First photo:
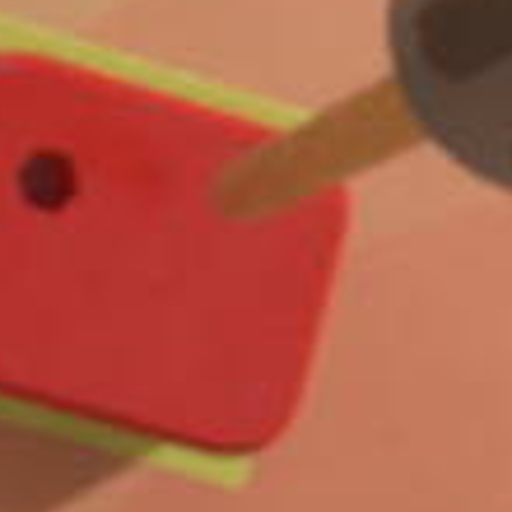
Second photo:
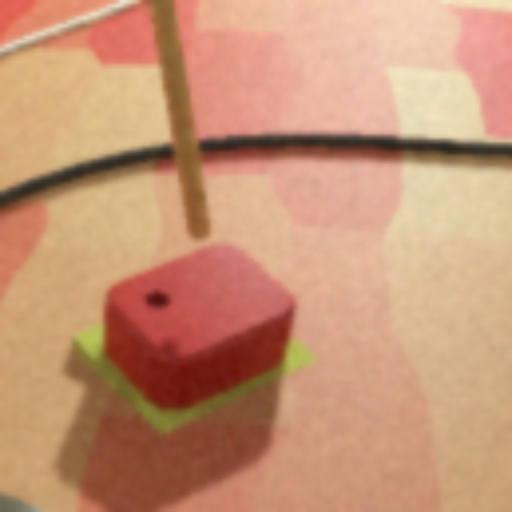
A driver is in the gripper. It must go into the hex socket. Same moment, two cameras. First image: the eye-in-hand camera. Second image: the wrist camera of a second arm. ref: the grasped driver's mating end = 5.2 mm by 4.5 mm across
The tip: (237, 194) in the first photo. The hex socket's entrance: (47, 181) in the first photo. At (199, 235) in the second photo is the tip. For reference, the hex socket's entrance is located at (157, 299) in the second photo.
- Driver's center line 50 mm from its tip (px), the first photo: (466, 78)
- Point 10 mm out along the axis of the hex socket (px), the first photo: (82, 188)
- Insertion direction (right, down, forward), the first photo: [-0.17, 0.06, 0.98]
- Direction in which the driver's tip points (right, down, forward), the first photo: [-0.10, 0.27, 0.96]
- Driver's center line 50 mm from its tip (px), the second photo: (165, 27)
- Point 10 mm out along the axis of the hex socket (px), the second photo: (160, 264)
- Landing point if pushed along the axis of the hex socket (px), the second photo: (195, 271)
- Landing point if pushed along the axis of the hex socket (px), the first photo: (193, 187)

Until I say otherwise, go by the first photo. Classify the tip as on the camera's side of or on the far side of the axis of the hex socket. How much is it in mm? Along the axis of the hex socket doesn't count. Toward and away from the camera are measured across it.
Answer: Far side, 13.1 mm

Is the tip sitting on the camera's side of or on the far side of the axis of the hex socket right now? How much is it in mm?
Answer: Far side, 13.1 mm

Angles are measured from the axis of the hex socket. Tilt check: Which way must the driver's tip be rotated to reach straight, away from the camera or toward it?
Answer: The tip must be rotated 6° toward the camera.

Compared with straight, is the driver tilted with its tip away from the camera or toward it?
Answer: It's tilted with its tip away from the camera.

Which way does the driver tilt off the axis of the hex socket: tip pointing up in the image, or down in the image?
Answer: Down

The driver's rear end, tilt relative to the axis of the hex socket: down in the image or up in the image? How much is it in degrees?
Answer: Up, 11 degrees

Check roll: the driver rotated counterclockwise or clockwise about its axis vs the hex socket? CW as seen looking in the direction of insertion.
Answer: Counterclockwise
